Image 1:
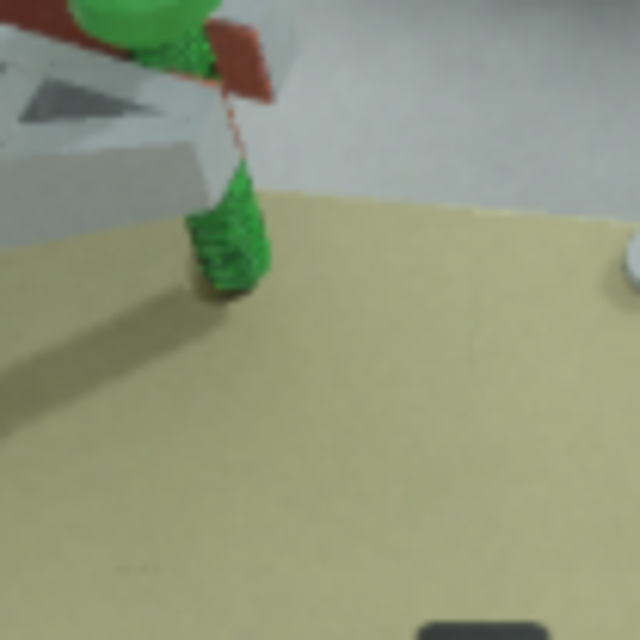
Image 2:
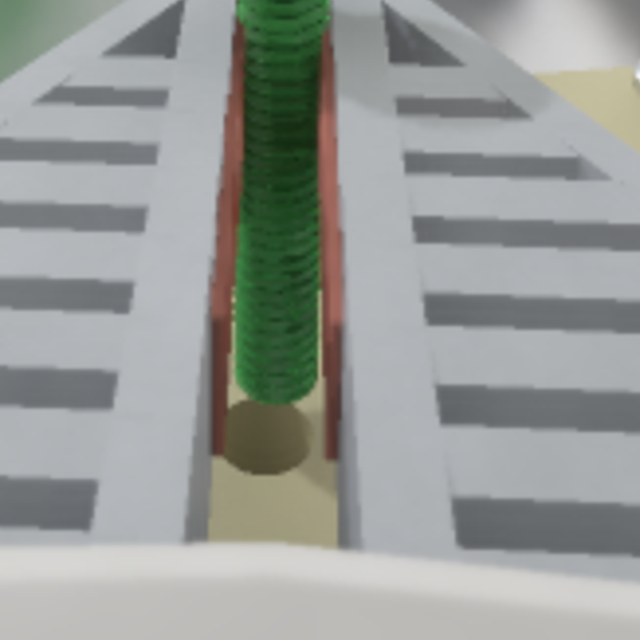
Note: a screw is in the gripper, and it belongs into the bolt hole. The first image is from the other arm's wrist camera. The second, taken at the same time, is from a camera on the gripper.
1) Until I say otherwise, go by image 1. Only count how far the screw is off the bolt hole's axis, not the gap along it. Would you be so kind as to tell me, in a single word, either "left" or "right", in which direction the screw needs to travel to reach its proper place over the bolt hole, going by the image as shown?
left

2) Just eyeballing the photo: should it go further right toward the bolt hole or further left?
It should go further left.

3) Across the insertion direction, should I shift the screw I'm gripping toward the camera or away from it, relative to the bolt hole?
I should shift it away from the camera.

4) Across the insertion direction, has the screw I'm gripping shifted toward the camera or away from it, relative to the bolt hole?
It has shifted toward the camera.
